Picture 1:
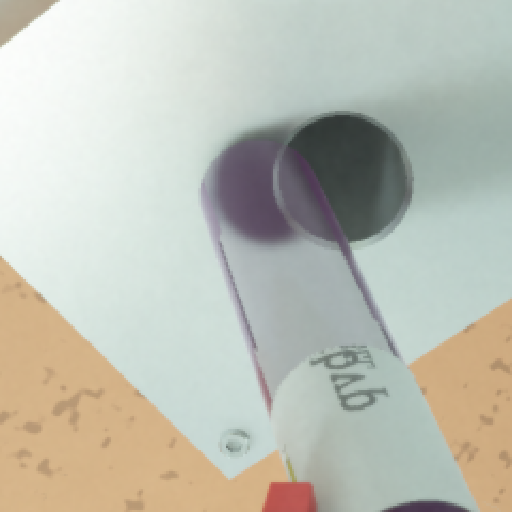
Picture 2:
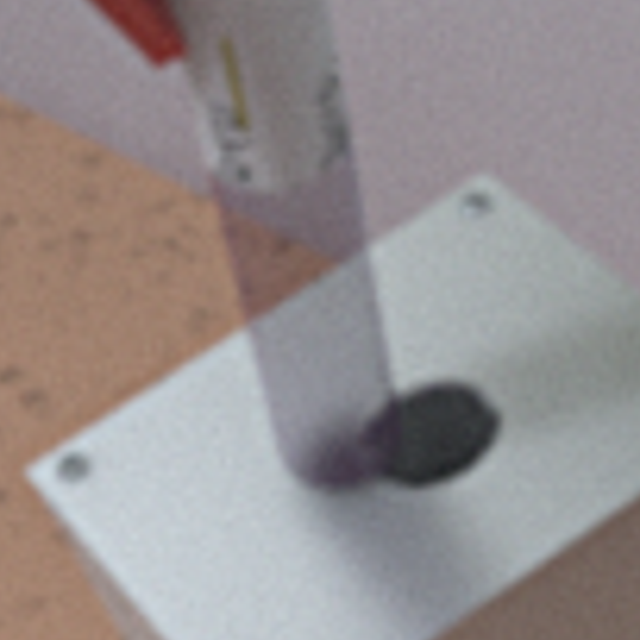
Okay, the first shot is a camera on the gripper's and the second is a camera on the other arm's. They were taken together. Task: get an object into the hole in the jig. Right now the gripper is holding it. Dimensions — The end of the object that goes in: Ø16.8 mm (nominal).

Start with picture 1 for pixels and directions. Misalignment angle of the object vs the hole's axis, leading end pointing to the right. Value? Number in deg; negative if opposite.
-8
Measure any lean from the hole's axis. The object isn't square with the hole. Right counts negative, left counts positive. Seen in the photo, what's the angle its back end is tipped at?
-8°
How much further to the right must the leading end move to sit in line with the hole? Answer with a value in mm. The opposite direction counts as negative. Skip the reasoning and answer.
12.1
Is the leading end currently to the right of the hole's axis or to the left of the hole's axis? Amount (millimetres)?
Left, 12.1 mm
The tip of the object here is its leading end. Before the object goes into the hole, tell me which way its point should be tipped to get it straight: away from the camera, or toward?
Away
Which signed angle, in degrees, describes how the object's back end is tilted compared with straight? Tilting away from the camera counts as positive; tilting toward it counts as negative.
+4°
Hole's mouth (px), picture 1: (343, 183)
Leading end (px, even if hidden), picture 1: (259, 196)
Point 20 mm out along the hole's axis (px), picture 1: (357, 245)
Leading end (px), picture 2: (341, 447)
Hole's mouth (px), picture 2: (429, 433)
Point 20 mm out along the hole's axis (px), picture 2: (391, 326)
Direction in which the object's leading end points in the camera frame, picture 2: [0.08, 0.54, 0.84]
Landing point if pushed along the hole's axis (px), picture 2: (343, 454)
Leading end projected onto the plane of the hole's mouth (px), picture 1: (258, 192)
